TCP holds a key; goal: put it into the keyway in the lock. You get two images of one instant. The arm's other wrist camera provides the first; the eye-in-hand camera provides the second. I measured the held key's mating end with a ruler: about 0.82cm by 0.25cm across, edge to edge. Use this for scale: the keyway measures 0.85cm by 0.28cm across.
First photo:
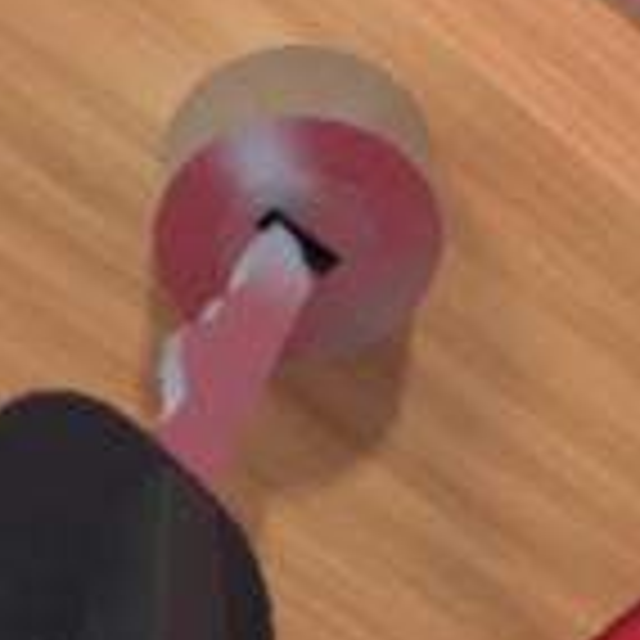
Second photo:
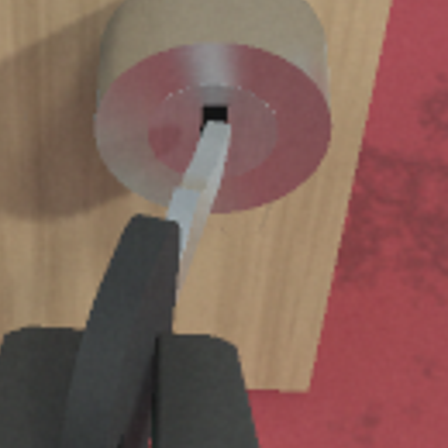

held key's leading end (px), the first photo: [277, 239]
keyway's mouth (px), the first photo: [298, 242]
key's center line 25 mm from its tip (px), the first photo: [179, 434]
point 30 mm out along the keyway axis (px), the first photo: [300, 482]
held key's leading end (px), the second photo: [218, 132]
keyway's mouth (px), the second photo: [212, 133]
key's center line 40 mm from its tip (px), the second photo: [127, 372]
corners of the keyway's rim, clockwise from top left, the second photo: [202, 104], [228, 105], [222, 161], [197, 160]
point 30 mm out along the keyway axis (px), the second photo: [211, 352]
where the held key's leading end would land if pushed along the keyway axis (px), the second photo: [218, 114]
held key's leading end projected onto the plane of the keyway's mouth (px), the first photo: [277, 220]

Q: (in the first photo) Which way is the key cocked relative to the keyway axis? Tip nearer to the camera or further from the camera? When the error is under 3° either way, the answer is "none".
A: none

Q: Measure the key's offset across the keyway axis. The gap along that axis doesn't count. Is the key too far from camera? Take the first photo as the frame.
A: No

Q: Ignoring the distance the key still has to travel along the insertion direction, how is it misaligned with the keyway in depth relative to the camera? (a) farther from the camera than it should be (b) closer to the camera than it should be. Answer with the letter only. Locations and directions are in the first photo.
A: b

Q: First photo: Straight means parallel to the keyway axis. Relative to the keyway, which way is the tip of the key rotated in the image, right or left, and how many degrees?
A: Right, 17 degrees

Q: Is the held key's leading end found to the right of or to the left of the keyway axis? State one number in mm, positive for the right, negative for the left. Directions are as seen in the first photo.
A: -1.8

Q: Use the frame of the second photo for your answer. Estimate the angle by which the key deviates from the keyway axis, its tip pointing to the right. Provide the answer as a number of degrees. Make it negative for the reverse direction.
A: +11

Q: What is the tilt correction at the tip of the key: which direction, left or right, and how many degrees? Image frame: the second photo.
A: Left, 11°
